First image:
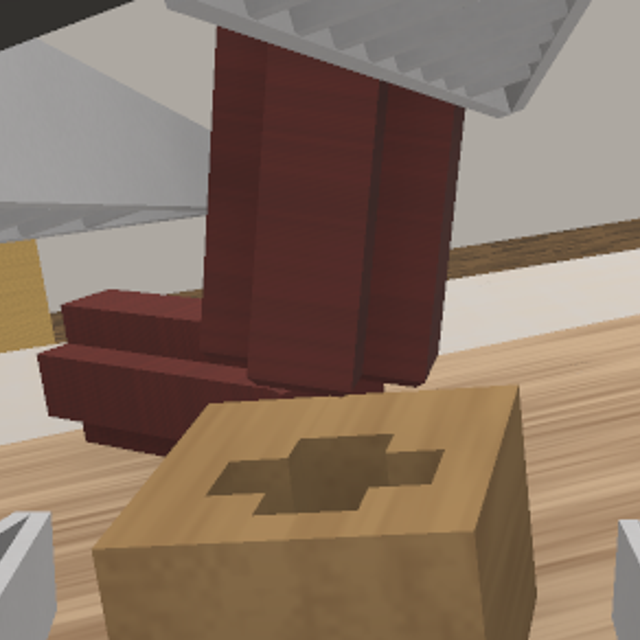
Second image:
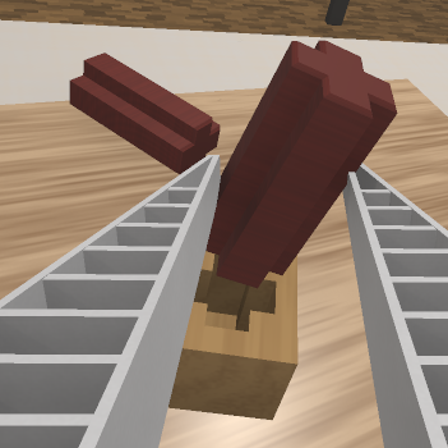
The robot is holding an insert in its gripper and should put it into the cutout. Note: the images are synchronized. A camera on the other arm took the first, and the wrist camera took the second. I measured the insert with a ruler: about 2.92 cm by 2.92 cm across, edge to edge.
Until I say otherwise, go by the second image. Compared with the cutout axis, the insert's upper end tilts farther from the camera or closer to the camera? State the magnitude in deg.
2 degrees farther

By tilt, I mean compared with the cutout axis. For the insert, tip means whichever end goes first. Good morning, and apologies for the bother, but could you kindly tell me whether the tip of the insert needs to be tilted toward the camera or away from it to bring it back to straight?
Away

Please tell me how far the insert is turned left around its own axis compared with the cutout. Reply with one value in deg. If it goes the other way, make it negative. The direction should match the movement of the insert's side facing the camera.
0

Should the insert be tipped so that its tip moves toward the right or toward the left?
Its tip should move toward the right.

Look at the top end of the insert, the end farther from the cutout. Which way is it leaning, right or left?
Right

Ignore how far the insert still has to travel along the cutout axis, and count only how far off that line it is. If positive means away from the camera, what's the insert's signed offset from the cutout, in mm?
+5.9 mm

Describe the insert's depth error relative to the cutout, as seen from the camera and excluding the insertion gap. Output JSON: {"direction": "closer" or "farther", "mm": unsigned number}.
{"direction": "farther", "mm": 5.9}
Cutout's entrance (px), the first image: (326, 472)
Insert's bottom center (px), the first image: (320, 361)
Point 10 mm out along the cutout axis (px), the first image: (316, 398)
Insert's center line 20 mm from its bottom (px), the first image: (333, 209)
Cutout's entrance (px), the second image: (230, 290)
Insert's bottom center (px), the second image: (239, 248)
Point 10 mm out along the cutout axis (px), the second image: (236, 269)
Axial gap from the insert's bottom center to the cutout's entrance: 13.2 mm
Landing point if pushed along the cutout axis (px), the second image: (231, 275)
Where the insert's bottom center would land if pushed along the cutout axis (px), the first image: (333, 457)

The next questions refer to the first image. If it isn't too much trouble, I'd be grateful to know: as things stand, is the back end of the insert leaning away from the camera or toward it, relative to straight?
Toward

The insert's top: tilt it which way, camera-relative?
Away from the camera.
